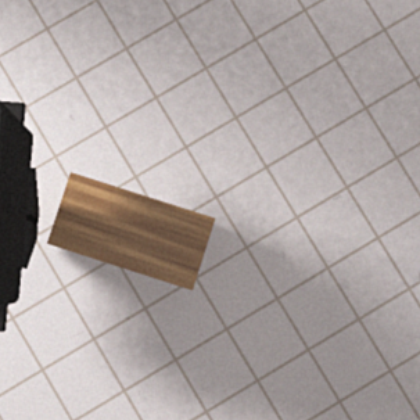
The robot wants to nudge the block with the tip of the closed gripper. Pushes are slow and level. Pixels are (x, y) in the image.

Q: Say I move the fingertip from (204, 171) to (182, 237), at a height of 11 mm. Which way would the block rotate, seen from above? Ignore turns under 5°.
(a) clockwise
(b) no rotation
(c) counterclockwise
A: a
